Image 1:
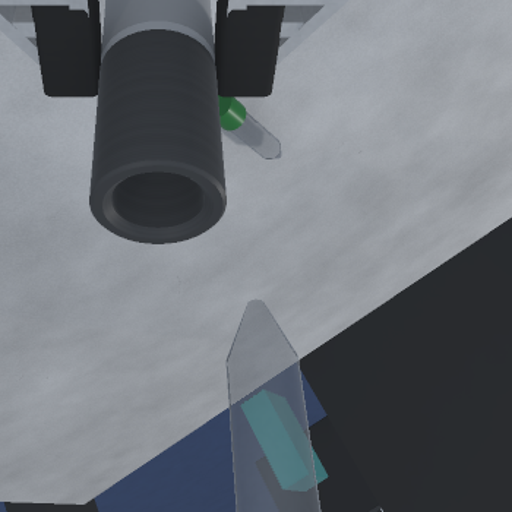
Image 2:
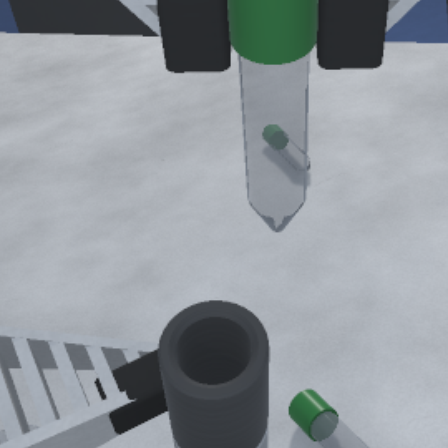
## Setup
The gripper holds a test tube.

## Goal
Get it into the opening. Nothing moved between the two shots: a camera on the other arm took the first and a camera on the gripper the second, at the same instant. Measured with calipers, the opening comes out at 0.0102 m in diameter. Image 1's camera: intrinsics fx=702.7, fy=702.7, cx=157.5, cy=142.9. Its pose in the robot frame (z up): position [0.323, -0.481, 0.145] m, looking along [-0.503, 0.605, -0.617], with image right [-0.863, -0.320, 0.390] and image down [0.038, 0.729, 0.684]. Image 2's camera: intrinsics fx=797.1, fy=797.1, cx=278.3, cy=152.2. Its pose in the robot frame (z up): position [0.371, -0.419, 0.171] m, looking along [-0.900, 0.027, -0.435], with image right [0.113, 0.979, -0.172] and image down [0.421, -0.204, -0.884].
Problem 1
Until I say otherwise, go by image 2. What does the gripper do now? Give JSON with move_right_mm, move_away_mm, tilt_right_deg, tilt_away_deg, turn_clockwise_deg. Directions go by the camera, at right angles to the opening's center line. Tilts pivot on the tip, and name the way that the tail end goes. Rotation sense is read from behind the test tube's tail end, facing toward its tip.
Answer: {"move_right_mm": -9.3, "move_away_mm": -18.0, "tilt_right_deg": 2, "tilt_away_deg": 1, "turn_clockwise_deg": 0}
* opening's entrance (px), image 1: [157, 207]
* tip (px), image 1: [255, 303]
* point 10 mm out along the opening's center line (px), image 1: [157, 288]
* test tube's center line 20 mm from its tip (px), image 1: [274, 473]
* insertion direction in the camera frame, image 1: [0.00, -0.74, 0.67]
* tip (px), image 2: [277, 226]
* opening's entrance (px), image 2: [213, 346]
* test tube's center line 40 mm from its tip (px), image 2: [272, 7]
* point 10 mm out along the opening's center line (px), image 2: [210, 305]
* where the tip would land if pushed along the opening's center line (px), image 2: [277, 237]
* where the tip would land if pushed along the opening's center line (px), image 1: [253, 285]
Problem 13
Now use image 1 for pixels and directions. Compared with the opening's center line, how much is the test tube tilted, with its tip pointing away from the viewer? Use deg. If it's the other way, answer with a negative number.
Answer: 2
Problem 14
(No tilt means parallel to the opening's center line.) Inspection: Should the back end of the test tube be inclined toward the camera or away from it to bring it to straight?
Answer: The back end should be inclined 2° away from the camera.
